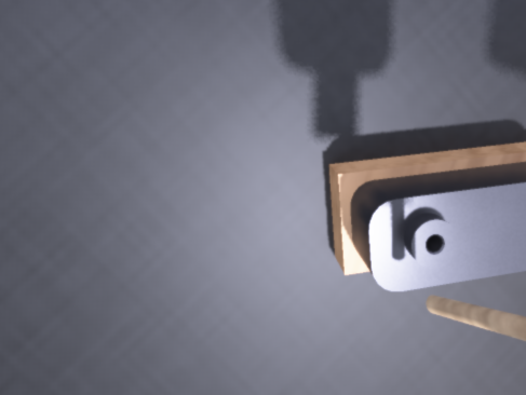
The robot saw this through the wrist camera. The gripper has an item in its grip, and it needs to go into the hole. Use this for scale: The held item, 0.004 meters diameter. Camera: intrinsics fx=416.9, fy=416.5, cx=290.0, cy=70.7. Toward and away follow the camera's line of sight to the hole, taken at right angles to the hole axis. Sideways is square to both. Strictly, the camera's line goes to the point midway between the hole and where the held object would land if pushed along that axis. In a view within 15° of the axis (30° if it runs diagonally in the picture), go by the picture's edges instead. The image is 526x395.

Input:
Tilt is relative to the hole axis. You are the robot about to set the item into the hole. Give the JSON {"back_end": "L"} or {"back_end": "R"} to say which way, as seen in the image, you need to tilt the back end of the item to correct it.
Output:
{"back_end": "L"}
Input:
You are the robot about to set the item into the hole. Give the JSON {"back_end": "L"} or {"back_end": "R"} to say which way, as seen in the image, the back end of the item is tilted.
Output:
{"back_end": "R"}
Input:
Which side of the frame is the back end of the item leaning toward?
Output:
Right
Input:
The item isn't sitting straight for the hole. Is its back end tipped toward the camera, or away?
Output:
Toward
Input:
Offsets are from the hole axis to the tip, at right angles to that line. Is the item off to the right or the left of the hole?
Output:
It's off to the left.
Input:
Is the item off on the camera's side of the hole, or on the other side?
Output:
the other side
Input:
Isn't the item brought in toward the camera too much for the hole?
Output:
No
